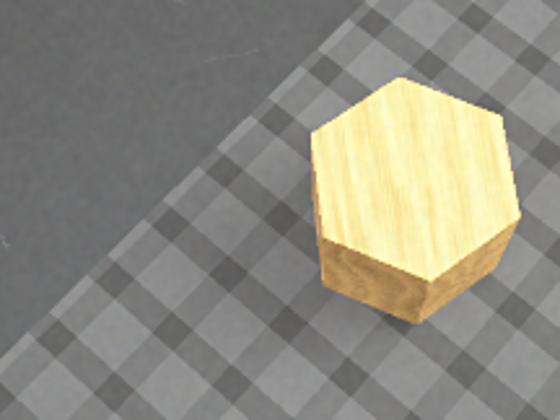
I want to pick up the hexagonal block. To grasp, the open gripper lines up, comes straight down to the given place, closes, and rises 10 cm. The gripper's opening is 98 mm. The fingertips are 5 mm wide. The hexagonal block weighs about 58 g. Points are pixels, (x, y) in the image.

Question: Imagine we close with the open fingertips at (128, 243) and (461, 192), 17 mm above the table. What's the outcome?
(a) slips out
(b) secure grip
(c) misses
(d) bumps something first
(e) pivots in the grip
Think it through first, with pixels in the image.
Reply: Way in: a finger hits the hexagonal block at (475, 165).
Answer: d
